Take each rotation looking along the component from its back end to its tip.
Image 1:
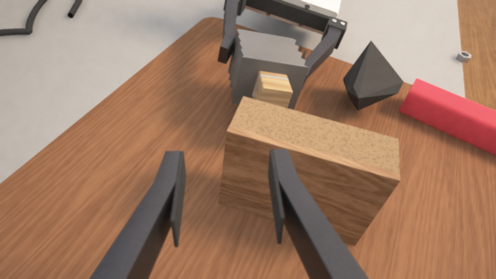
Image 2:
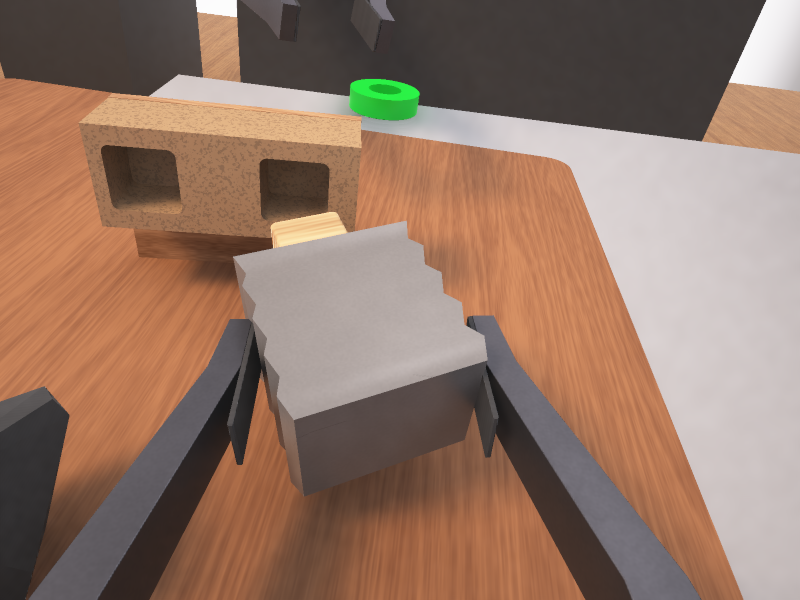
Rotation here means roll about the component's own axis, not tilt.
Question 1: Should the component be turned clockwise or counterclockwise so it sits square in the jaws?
Counterclockwise
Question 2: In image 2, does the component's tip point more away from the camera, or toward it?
Away
